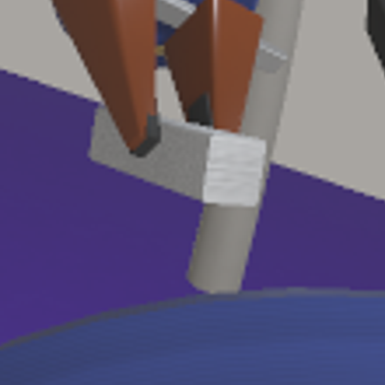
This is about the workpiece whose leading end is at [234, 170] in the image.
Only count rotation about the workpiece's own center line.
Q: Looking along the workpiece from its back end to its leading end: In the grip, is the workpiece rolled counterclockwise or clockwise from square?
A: clockwise
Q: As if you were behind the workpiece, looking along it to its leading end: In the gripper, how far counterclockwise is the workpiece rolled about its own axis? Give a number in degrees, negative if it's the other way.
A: -13.7
